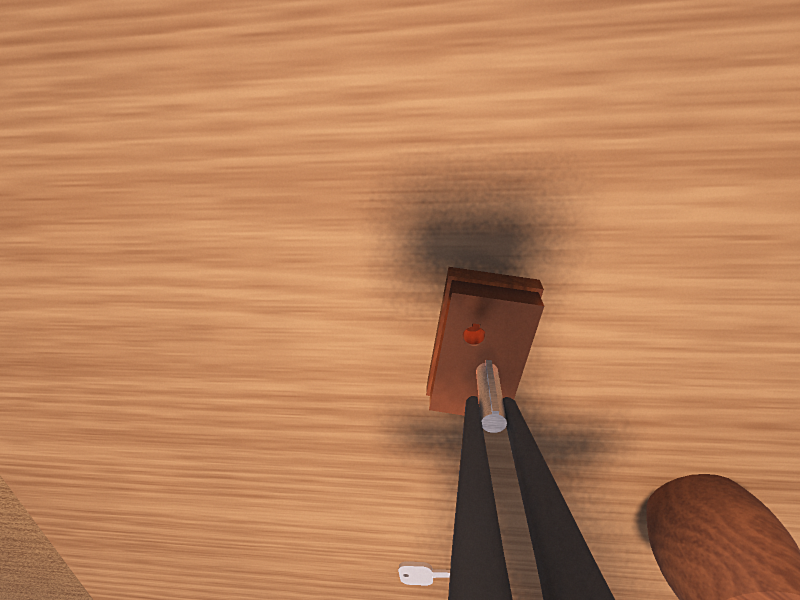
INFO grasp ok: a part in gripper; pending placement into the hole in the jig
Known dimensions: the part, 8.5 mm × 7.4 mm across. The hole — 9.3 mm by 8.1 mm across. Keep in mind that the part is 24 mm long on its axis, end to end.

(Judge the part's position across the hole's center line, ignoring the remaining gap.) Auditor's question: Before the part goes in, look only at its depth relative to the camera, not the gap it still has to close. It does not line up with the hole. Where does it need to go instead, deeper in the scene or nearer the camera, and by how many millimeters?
Nearer the camera, 1 mm

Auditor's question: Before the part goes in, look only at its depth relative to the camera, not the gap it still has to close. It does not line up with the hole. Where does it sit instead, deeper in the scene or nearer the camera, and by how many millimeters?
Deeper in the scene, 1 mm

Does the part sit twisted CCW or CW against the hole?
It sits twisted 6° CCW.

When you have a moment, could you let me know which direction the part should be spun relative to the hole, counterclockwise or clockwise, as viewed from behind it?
Clockwise

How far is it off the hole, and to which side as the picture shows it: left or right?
3 mm to the right

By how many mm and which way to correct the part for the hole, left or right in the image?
3 mm left
